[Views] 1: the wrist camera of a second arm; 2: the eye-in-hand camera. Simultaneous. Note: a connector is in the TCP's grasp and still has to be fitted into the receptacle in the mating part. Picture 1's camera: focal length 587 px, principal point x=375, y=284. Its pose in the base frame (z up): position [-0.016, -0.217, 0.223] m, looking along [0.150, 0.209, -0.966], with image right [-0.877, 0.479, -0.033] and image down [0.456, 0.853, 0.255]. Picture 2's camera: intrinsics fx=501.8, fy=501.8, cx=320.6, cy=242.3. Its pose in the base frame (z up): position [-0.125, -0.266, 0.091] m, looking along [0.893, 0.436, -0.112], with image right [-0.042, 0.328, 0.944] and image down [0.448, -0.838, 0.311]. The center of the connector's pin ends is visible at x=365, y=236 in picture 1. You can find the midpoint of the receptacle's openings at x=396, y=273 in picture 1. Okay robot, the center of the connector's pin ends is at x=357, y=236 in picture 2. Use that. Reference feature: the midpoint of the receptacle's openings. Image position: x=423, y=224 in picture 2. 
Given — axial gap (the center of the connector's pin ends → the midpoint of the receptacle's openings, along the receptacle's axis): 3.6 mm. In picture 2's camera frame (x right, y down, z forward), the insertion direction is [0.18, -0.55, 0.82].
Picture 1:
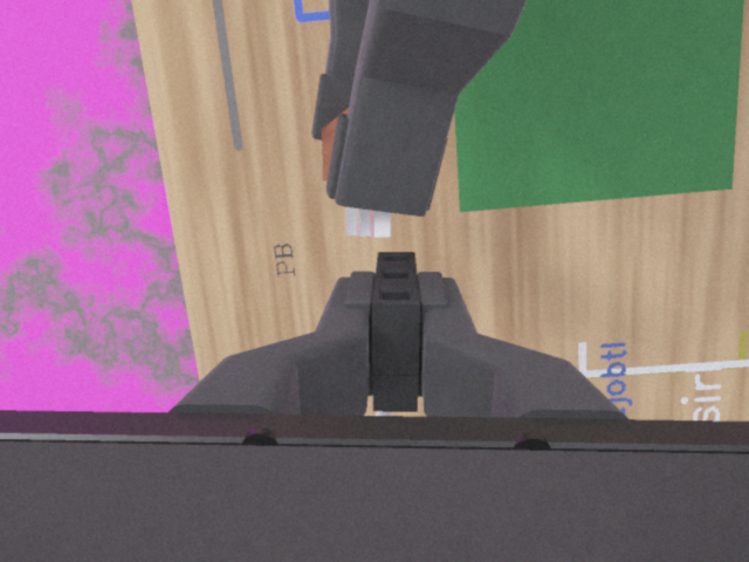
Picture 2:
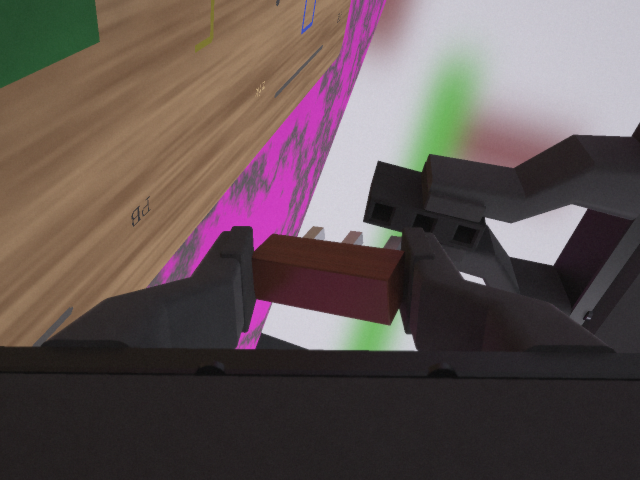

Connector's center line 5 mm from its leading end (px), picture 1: x=365, y=215
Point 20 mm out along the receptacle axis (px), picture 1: x=396, y=180
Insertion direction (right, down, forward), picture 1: [0.01, 0.94, 0.34]
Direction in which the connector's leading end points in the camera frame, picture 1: [0.01, 0.99, 0.10]
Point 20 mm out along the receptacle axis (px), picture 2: x=422, y=266
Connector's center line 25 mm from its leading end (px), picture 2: x=320, y=284
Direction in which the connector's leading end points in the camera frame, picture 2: [0.41, -0.48, 0.77]
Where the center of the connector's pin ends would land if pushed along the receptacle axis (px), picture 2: x=358, y=230
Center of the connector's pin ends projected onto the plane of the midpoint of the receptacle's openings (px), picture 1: x=365, y=250
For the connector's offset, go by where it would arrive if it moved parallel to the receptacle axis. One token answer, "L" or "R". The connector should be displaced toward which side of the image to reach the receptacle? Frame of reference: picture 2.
R
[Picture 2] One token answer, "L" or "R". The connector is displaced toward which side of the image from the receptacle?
L
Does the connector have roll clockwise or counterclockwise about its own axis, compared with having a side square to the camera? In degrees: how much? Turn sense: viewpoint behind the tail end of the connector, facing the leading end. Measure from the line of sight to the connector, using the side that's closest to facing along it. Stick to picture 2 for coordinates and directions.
Counterclockwise, 36°
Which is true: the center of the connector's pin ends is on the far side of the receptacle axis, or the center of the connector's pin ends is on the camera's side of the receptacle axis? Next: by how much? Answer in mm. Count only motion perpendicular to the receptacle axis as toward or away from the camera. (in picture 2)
Far side, 4 mm
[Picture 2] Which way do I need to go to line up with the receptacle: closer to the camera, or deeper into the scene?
Closer to the camera.
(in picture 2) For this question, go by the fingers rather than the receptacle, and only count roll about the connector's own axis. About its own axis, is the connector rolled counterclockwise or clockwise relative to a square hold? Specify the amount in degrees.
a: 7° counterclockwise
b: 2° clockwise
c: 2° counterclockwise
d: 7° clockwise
a
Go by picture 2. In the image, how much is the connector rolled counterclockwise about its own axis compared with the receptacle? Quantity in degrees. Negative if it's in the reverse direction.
19
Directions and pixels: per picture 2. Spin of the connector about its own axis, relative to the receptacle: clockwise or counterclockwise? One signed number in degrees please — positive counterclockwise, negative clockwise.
19
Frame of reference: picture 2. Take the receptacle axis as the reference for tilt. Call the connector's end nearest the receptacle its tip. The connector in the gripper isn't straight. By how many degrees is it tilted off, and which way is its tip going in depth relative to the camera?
2°, tip away from the camera
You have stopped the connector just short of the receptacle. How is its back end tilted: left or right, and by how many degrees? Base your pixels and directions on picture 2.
Left, 14°
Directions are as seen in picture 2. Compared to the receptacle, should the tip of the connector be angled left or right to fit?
Left.
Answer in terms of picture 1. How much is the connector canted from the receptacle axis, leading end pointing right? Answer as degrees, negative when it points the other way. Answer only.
1
